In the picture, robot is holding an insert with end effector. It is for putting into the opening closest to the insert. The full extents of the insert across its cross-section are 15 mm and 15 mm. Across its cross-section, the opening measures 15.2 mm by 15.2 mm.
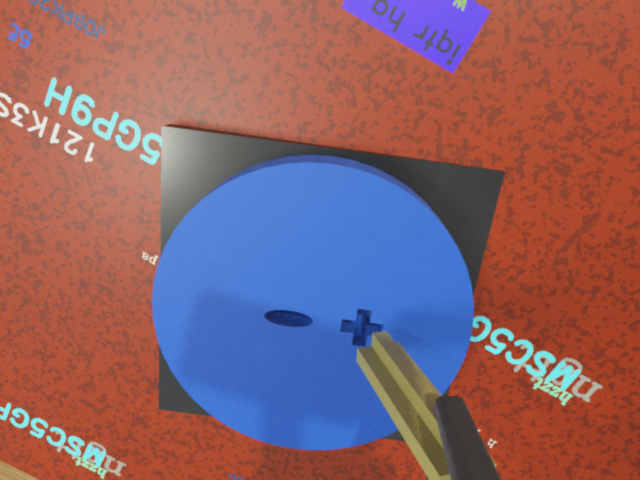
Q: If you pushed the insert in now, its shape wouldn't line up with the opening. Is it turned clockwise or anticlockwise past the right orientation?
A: It's turned anticlockwise past it.
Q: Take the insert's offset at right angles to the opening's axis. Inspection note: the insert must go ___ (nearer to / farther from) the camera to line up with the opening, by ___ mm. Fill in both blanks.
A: Nearer to, 1 mm
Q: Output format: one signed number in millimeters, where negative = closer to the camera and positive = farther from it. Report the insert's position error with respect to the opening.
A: 1
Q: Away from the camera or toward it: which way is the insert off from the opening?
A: away
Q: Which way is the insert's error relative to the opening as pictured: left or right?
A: Right
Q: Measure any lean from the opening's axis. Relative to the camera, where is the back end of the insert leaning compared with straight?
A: Away from the camera
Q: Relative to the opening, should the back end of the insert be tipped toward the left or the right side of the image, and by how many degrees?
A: Toward the left side, 18 degrees
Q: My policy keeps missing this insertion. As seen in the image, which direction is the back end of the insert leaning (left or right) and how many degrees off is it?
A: Right, 18 degrees
